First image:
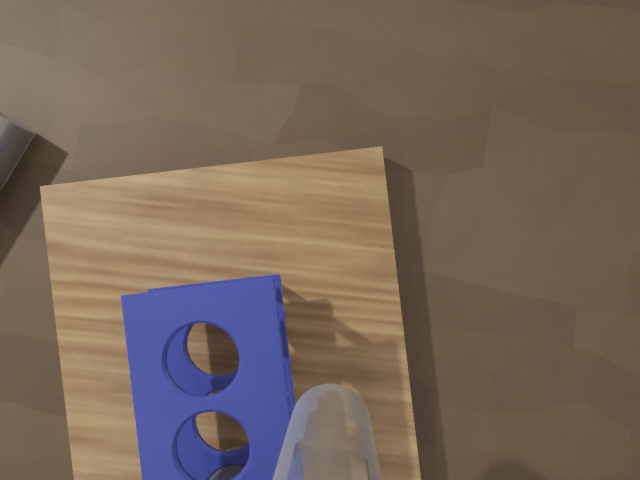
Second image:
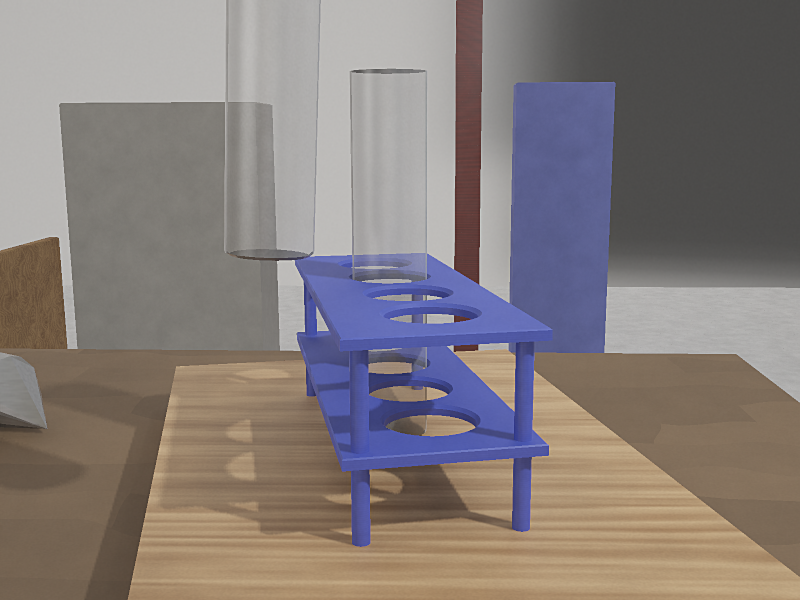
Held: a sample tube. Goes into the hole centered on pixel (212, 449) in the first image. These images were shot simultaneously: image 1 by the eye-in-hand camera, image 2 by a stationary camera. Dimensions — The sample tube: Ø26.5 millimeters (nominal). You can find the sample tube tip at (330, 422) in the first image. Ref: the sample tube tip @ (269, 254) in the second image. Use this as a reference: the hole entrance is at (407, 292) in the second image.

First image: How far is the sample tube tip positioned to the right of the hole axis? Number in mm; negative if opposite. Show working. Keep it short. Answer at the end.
Tip at (330, 422), hole at (212, 449)
Gap along the axis ≈ 14.8 mm
Pushed straight in, it lands at (329, 409)
Its miss has a component of 104.7 px to the right
Scale that way ≈ 2.76 px/mm
Offset = 104.7 / 2.76 = 37.9 mm
So: 37.9
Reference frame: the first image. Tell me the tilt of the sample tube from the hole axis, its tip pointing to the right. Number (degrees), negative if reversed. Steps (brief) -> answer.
Tip at (330, 422)
30 mm back along its center line: (329, 456)
If it were straight, that would be at (334, 457)
The difference has a component of 5.2 px to the left
At about 3.6 px/mm, that's 5.2 / 3.6 = 1.4 mm
Its tail end leans asin(1.4 / 30) = 3° that way, so its tip points to the right
So: 3
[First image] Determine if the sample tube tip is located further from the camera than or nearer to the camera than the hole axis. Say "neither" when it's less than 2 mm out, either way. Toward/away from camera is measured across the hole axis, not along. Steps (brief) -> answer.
The first image: tip at (330, 422), hole at (212, 449)
The second image: tip at (269, 254), hole at (407, 292)
Let g be the gap along the axis, d the offset away from the first image's camera, and s the offset to the right in the first image
s ≈ 37.9 mm
In the first image it looks -24.2 mm out along the axis: 0.39 g + 0.9 d - 0.22 s = -24.2
In the second image it looks 11.3 mm out along the axis: 0.98 g + 0.18 d + 0.03 s = 11.3
Solving: g = 14.8 mm, d = -24.0 mm
So: Nearer
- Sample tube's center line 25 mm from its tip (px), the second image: (270, 169)
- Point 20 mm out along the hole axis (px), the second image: (407, 230)
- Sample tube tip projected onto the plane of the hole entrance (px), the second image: (271, 303)
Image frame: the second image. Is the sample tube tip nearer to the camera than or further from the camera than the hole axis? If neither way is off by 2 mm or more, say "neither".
Nearer
